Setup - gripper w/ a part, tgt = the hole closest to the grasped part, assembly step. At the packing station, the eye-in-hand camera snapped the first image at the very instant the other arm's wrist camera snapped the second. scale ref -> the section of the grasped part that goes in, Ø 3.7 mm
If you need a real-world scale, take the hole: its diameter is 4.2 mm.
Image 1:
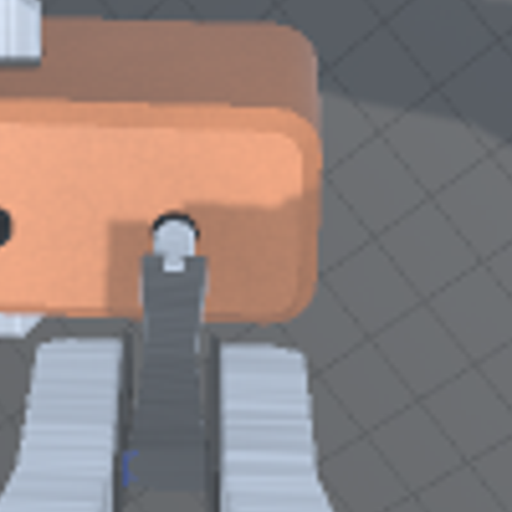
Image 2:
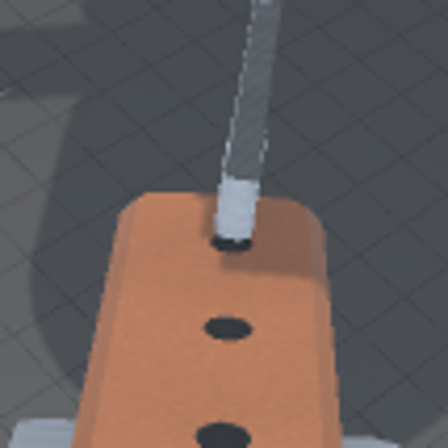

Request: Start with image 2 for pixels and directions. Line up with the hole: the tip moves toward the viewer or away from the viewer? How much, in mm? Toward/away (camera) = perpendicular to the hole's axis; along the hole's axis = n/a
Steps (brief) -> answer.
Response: Image 2: tip at (232, 232), hole at (231, 243)
Image 1: tip at (175, 238), hole at (175, 233)
Let g be the gap along the axis, d the offset away from image 2's camera, and s the offset to the right in image 2
s ≈ 0.0 mm
In image 2 it looks 1.1 mm out along the axis: 0.9 g + 0.44 d = 1.1
In image 1 it looks 0.1 mm across the axis (right is positive): 0.99 d + 0.14 s = 0.1
Solving: g = 1.2 mm, d = 0.1 mm
=> toward, 0.1 mm
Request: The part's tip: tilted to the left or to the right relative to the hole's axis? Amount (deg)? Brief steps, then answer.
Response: Tip at (232, 232)
20 mm back along its center line: (262, 36)
If it were straight, that would be at (245, 38)
The difference has a component of 17.1 px to the right
At about 10.78 px/mm, that's 17.1 / 10.78 = 1.6 mm
Its tail end leans asin(1.6 / 20) = 5° that way, so its tip points to the left
=> left, 5°
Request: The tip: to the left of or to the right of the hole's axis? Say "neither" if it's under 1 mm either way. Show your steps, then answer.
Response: Tip at (232, 232), hole at (231, 243)
Gap along the axis ≈ 1.1 mm
Pushed straight in, it lands at (232, 242)
Its miss has a component of 0.3 px to the right
Scale that way ≈ 10.09 px/mm
Offset = 0.3 / 10.09 = 0.0 mm
=> neither
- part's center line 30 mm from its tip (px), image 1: (169, 414)
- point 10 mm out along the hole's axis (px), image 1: (167, 275)
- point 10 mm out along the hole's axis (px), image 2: (237, 149)
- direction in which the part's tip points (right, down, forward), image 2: [-0.13, 0.90, 0.41]
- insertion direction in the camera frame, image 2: [-0.05, 0.89, 0.45]
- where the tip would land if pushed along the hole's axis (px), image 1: (175, 233)
